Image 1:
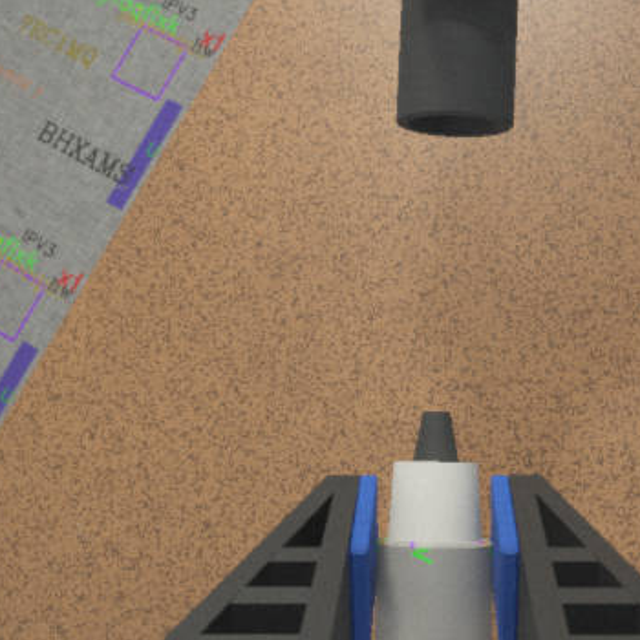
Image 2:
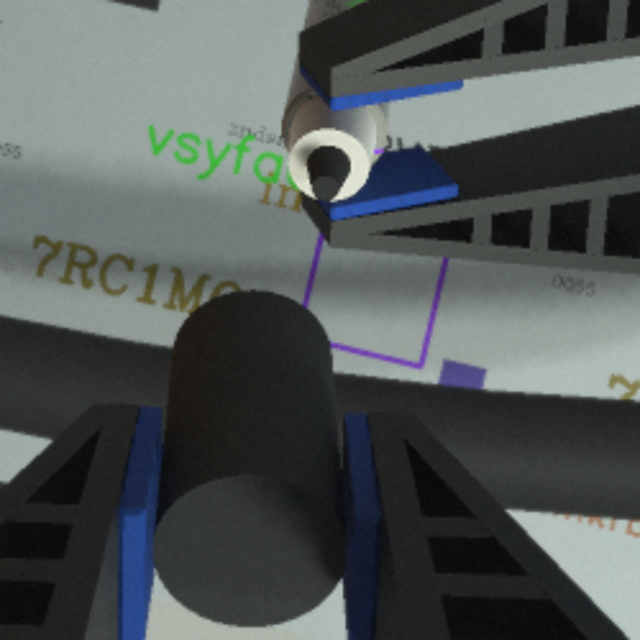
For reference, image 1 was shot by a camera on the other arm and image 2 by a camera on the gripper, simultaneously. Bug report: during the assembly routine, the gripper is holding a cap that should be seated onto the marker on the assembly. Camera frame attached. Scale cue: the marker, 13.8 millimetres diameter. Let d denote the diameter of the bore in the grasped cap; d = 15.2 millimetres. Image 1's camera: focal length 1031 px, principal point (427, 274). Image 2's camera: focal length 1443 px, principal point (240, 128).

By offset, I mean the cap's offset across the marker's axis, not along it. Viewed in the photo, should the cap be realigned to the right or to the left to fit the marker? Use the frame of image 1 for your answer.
Left

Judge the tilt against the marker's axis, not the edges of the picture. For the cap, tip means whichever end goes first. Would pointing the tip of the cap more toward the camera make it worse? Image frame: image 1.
No

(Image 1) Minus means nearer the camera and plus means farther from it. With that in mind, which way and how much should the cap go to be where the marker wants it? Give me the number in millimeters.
-5.3 mm

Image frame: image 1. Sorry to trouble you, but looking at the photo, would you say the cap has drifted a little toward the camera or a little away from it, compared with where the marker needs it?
away

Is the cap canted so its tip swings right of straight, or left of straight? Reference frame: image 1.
Left

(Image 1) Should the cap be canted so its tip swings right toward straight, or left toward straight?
Right

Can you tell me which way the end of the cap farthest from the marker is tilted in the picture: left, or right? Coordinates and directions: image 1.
Right
